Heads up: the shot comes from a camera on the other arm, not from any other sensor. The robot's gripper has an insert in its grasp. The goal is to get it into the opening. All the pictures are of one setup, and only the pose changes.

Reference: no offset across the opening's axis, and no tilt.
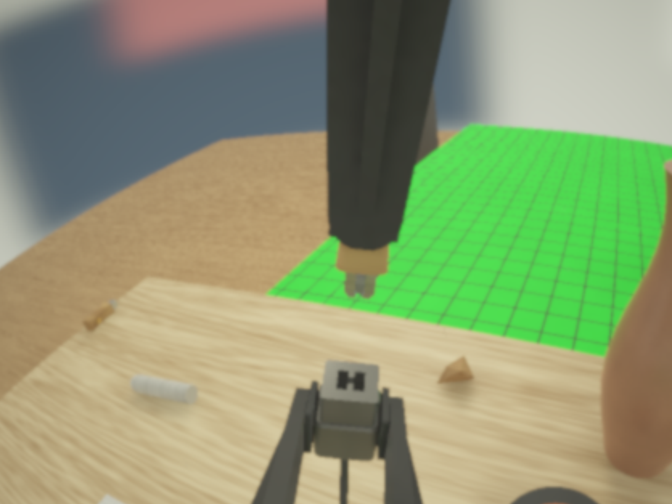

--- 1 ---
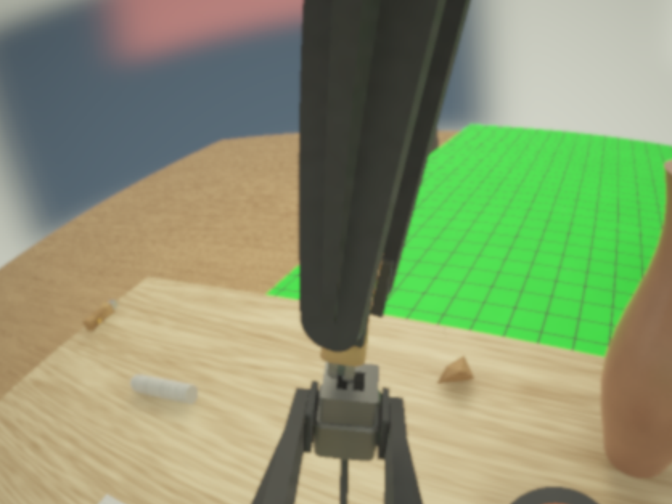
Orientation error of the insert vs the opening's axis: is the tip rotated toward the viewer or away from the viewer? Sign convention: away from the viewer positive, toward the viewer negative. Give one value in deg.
1
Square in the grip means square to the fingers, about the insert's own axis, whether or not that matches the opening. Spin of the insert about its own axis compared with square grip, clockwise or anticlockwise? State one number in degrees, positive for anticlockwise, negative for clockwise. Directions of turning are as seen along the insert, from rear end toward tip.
17
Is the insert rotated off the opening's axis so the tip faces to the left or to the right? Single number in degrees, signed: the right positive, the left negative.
-2
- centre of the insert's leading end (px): [341, 373]
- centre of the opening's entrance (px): [350, 380]

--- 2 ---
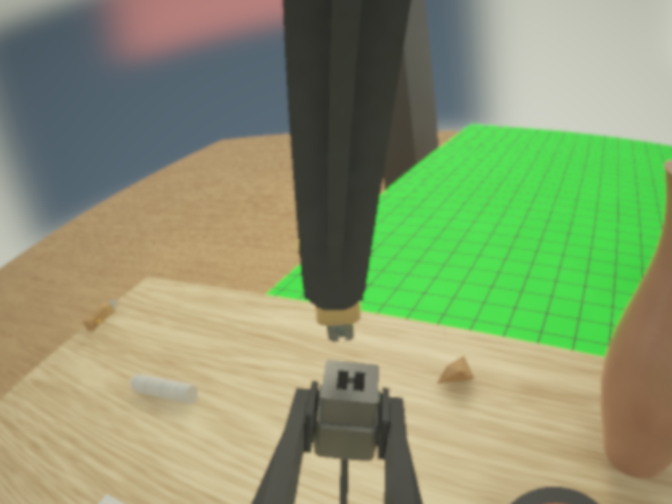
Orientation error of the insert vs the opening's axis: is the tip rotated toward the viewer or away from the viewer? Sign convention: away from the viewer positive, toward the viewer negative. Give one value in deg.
2
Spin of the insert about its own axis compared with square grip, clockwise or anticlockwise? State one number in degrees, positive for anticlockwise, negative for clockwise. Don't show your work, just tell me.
0
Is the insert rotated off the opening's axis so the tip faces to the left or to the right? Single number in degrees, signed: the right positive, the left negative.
9
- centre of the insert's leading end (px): [341, 335]
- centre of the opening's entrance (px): [350, 380]

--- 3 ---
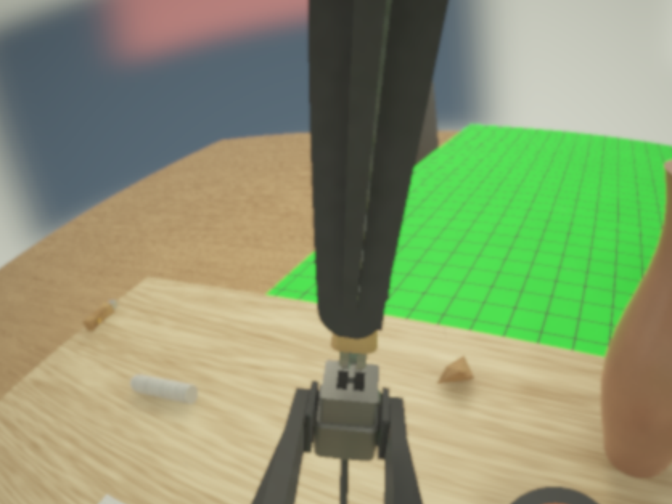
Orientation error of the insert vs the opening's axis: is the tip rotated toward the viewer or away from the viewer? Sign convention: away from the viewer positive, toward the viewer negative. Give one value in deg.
0
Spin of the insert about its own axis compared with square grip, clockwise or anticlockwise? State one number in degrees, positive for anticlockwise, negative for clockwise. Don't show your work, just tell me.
6
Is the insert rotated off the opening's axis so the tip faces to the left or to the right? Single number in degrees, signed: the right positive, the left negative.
0
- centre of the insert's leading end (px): [352, 363]
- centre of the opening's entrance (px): [350, 380]

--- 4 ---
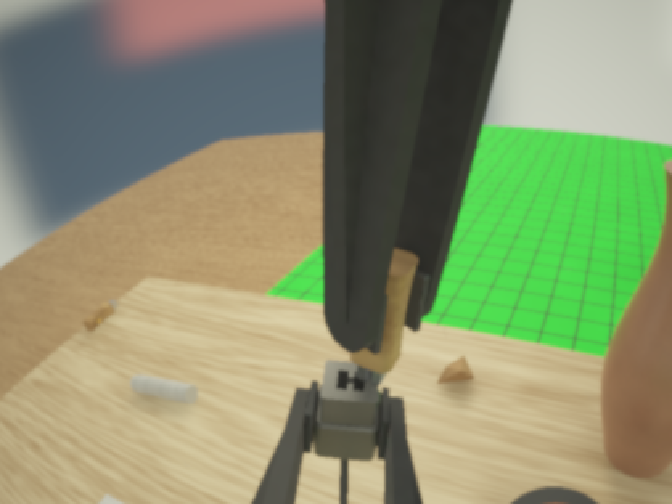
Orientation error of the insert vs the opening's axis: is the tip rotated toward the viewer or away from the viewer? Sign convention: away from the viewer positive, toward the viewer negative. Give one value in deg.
2
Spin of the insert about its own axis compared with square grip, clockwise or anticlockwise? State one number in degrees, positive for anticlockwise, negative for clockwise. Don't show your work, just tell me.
23
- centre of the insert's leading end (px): [372, 377]
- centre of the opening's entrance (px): [350, 380]

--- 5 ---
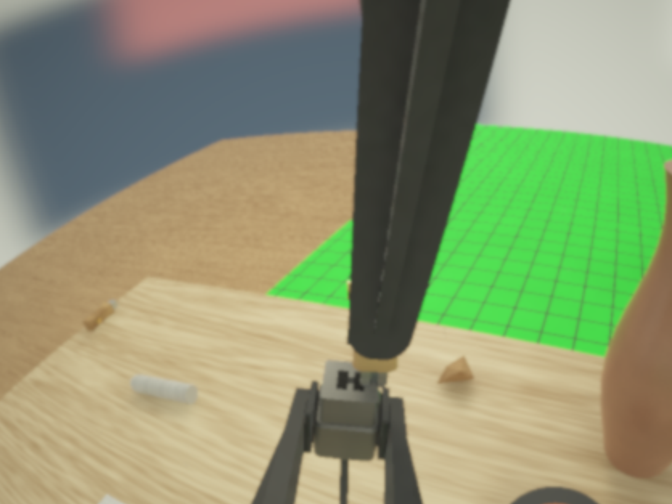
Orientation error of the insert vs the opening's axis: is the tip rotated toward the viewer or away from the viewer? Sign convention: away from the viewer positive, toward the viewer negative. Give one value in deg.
0
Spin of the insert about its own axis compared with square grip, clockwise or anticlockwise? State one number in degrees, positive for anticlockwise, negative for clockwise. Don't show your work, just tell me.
0
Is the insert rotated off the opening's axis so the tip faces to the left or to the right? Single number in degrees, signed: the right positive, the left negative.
2
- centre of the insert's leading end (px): [373, 380]
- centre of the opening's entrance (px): [350, 380]

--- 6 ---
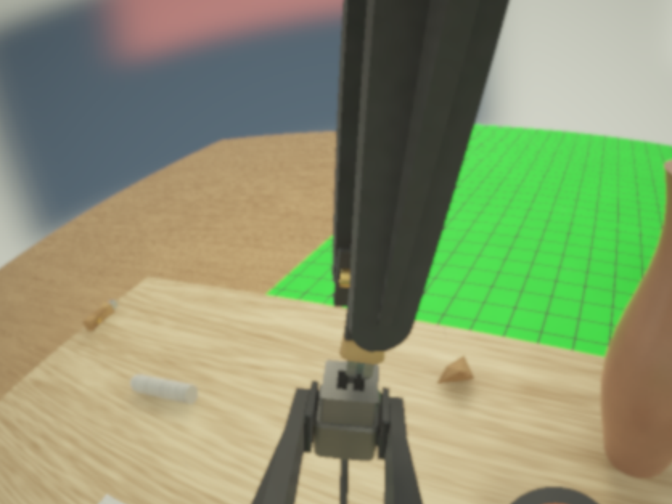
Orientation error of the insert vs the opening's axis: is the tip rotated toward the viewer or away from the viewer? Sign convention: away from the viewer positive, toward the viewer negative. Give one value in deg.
0
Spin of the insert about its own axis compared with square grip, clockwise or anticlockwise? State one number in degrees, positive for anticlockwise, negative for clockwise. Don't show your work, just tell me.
-18
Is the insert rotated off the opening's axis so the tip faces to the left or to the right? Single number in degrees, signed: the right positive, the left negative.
-2
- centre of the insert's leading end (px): [359, 372]
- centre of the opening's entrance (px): [350, 380]

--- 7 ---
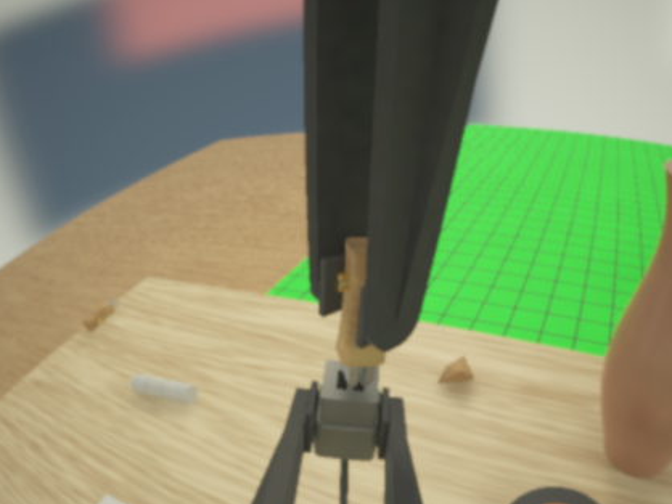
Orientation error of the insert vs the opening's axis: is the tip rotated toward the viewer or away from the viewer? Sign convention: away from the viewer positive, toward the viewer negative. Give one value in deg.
-8
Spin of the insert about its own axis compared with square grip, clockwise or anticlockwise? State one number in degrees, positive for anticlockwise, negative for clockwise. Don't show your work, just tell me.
-26
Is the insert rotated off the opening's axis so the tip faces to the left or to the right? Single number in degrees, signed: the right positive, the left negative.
-1
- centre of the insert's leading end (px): [356, 380]
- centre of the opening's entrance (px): [350, 380]
